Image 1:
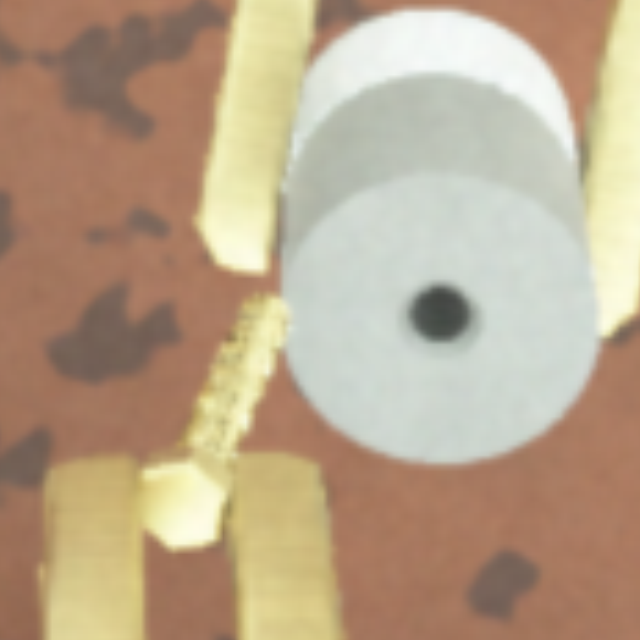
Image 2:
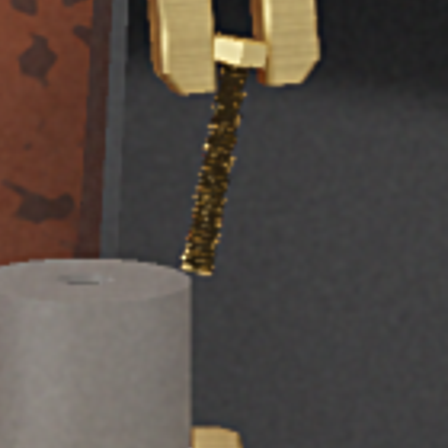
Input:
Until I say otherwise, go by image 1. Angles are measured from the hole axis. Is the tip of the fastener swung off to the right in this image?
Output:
Yes.
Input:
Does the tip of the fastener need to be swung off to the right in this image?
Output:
No.
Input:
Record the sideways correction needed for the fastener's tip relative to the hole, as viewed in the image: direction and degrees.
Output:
Left, 11°
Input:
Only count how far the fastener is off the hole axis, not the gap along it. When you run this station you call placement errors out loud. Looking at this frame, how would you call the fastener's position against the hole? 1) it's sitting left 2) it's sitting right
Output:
1
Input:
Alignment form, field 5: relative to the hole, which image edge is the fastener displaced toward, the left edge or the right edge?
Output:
Left edge
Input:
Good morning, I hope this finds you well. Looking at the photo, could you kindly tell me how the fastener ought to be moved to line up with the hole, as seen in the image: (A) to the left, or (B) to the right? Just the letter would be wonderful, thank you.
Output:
B
